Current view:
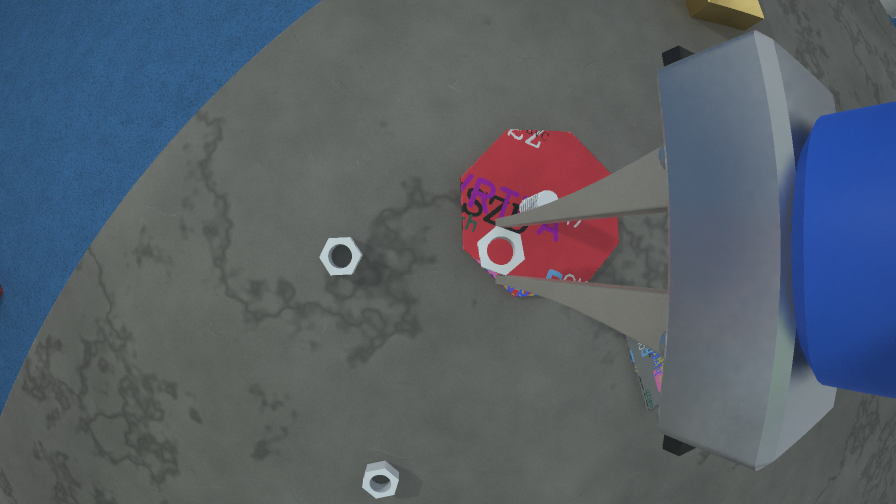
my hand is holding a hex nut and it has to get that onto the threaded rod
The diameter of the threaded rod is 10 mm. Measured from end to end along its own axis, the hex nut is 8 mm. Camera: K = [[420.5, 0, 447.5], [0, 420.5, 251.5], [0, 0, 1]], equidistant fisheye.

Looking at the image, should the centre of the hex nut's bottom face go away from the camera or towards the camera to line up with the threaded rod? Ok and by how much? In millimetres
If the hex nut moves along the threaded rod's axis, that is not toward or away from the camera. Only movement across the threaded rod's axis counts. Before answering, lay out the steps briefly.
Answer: Leading end at (499, 252), threaded rod at (548, 201)
Gap along the axis ≈ 1.8 mm
Pushed straight on, it lands at (498, 252)
Its miss has a component of 59.0 px towards the camera
Scale that way ≈ 2.4 px/mm
Offset = 59.0 / 2.4 = 24.6 mm
Answer: 24.6 mm away
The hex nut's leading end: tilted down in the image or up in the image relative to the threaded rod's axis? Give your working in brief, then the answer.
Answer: Leading end at (499, 252)
10 mm back along its center line: (501, 250)
If it were straight, that would be at (506, 252)
The difference has a component of 2.7 px up in the image
At about 2.75 px/mm, that's 2.7 / 2.75 = 1.0 mm
Its back end leans asin(1.0 / 10) = 6° that way, so its leading end points down in the image
Answer: down
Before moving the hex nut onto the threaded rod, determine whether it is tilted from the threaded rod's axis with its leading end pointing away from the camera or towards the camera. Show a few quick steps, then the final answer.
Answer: If it were straight, the hex nut would be seen about 14° from end-on
It's seen about 5° from end-on
Its back end leans 14 - 5 = 9° towards the camera, so its leading end points away from the camera
Answer: away
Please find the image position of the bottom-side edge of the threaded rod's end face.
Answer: (550, 213)
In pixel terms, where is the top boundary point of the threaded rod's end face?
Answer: (546, 190)
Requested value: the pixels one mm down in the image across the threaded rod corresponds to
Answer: 2.5
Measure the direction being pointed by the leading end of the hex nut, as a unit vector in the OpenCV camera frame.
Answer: [0.06, 0.07, 1.00]
